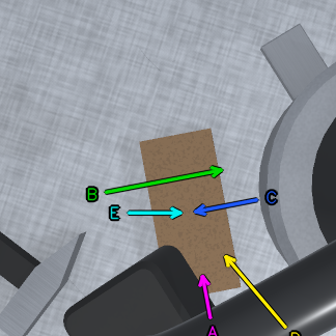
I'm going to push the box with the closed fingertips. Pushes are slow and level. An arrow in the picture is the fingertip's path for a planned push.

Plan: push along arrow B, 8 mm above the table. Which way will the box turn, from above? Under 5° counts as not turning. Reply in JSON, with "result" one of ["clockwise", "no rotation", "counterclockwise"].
{"result": "clockwise"}
